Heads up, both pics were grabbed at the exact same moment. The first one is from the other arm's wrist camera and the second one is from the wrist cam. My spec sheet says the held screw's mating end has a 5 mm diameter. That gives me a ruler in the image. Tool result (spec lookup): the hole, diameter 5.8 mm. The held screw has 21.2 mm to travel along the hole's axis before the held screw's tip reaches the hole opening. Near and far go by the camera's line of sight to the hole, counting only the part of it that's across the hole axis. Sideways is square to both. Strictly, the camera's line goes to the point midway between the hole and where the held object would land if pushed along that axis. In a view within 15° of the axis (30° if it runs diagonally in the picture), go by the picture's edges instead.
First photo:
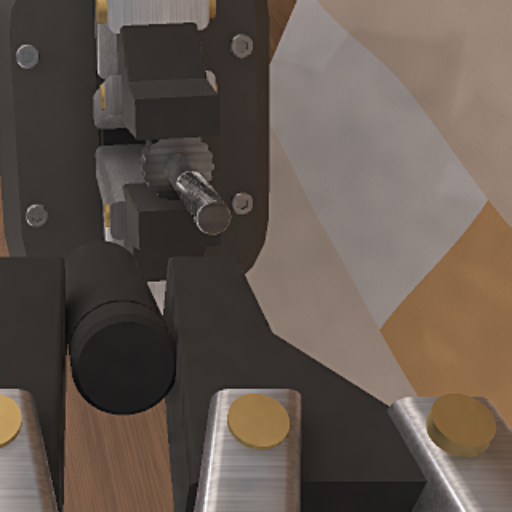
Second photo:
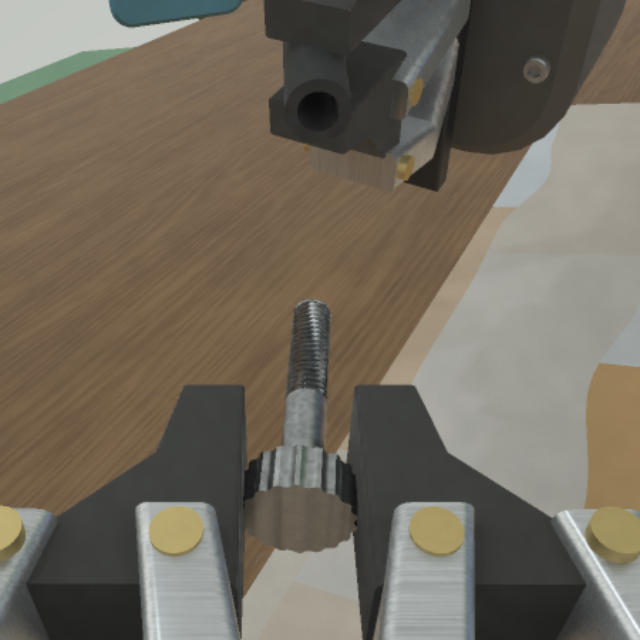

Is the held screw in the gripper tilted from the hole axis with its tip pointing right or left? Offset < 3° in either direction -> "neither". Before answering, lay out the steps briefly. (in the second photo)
Tip at [312, 312]
30 mm back along its center line: [299, 504]
If it were straight, that would be at [322, 505]
The difference has a component of 23.8 px left
At about 9.79 px/mm, that's 23.8 / 9.79 = 2.4 mm
Its rear end leans asin(2.4 / 30) = 5° that way, so its tip points right
Answer: Right
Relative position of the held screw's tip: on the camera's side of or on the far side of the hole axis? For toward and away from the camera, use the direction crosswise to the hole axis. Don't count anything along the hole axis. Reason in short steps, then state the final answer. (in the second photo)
The second photo: tip at [312, 312], hole at [318, 111]
The first photo: tip at [213, 218], hole at [100, 280]
Let g be the gap along the axis, d the offset away from the second photo's camera, and s the offset to the right in the second photo
s ≈ -2.7 mm
In the second photo it looks 24.9 mm out along the axis: 0.45 g + 0.89 d + 0.02 s = 24.9
In the first photo it looks 17.2 mm across the axis (right is positive): 0.94 d - 0.33 s = 17.2
Solving: g = 21.1 mm, d = 17.3 mm
Answer: Far side
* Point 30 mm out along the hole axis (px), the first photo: [81, 217]
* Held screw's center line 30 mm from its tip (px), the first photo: [175, 162]
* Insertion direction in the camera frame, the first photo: [0.07, 0.22, -0.97]
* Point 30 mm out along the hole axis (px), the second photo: [330, 242]
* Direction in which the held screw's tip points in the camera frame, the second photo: [0.08, -0.68, 0.73]
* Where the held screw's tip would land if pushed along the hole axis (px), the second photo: [307, 220]
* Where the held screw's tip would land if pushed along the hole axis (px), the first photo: [255, 262]
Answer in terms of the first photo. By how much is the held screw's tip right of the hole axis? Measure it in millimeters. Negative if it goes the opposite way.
15.8
